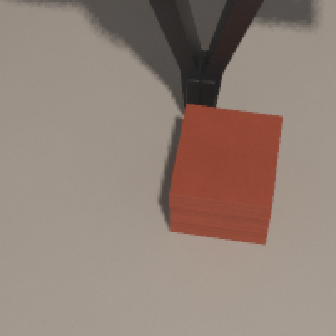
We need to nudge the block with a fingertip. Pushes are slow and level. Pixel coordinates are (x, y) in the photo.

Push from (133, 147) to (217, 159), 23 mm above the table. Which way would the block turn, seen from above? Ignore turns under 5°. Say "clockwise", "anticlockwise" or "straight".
straight
